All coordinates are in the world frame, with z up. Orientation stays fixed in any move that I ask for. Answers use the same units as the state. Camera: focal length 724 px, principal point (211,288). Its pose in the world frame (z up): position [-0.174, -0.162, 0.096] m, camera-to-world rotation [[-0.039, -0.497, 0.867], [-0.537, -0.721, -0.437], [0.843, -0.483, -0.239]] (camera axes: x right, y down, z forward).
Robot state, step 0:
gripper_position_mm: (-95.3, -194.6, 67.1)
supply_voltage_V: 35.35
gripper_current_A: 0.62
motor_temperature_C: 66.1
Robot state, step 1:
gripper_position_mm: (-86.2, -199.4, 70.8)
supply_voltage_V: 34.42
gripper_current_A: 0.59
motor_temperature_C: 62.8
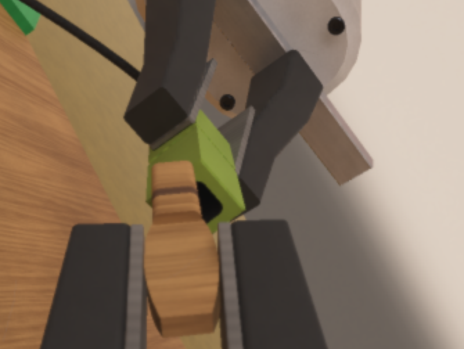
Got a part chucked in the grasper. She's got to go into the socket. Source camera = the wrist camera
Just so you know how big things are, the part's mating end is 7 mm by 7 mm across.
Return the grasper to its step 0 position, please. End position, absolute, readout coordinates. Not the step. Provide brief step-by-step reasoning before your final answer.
Now at (-86.2, -199.4, 70.8)
Move by (-9.1, 4.8, -3.7)
x: -86.2 - 9.1 = -95.3
y: -199.4 + 4.8 = -194.6
z: 70.8 - 3.7 = 67.1
Final answer: (-95.3, -194.6, 67.1)
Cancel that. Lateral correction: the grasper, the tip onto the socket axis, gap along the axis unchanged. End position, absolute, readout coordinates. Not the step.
(-86.2, -205.5, 71.4)
